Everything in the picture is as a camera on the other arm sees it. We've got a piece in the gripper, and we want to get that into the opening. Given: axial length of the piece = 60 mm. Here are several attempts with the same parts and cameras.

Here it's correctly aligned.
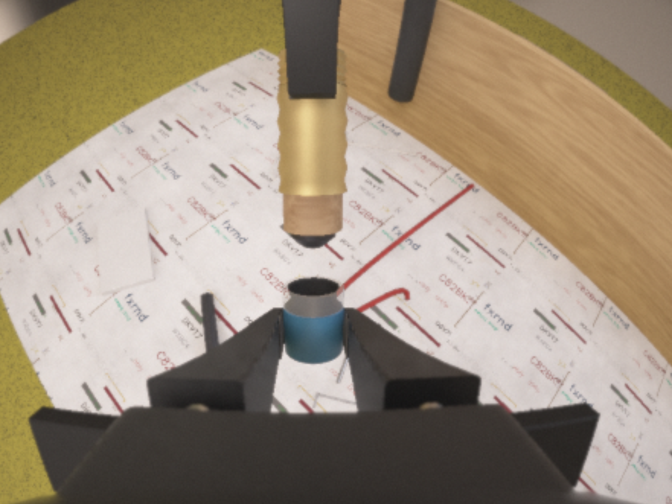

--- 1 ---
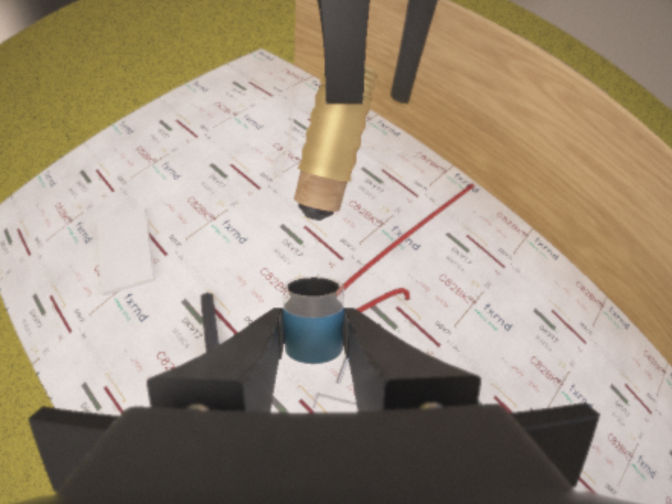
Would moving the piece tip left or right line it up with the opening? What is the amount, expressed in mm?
0.2 mm left
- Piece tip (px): (313, 218)
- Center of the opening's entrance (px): (313, 286)

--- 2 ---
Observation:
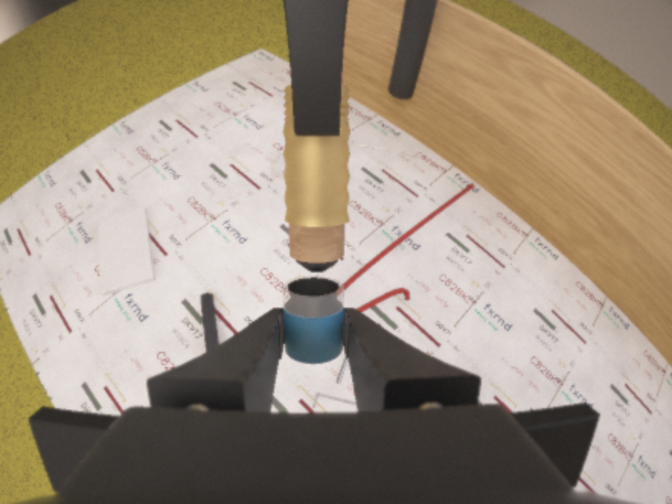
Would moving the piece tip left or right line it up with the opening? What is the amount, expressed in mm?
1.3 mm left
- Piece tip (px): (317, 269)
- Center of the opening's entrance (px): (313, 286)

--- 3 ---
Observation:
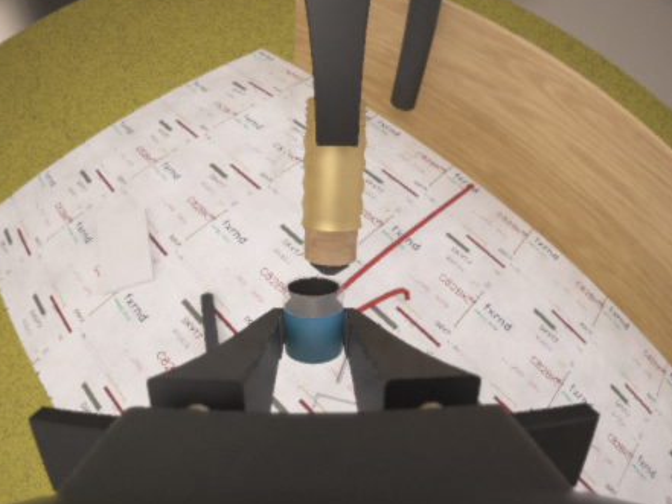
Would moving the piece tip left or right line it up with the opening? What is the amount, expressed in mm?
5.5 mm left
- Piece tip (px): (329, 272)
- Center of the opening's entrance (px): (313, 286)

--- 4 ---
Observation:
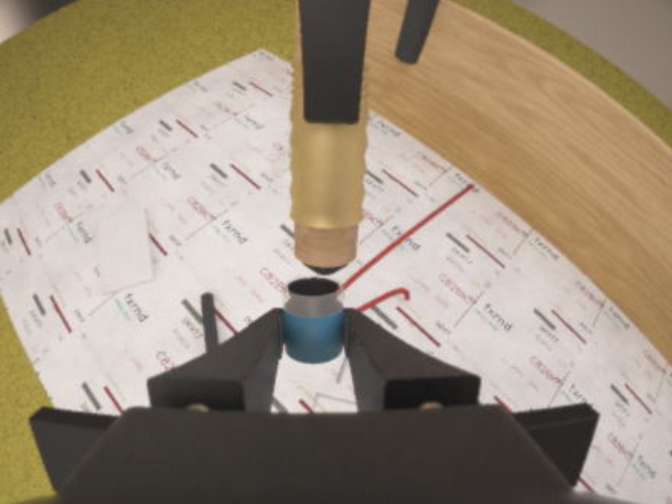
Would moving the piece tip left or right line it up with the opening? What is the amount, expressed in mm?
3.7 mm left
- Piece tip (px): (325, 270)
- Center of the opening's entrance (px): (313, 286)

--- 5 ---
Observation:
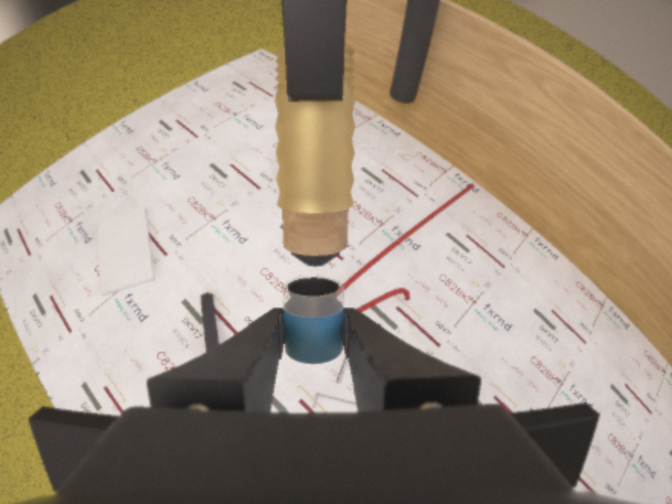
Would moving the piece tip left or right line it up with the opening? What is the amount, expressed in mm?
0.7 mm left
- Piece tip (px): (315, 262)
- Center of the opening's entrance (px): (313, 286)

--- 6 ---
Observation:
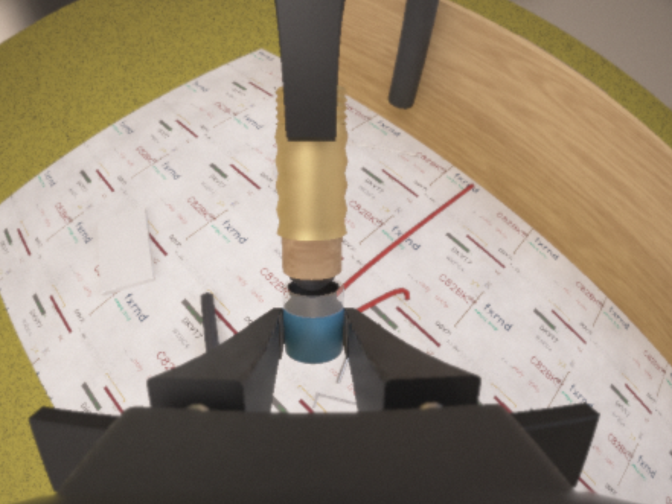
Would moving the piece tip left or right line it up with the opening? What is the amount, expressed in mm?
0.3 mm right
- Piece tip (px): (312, 286)
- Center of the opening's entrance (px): (313, 286)

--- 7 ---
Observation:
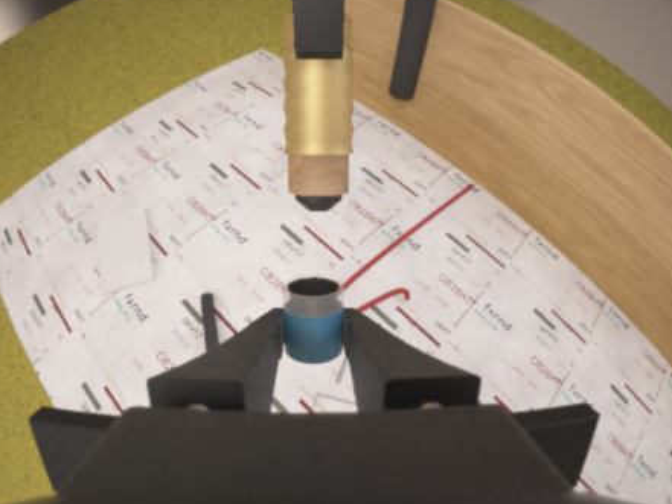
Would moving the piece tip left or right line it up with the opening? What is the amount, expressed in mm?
1.8 mm left
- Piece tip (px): (318, 210)
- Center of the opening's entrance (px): (313, 286)
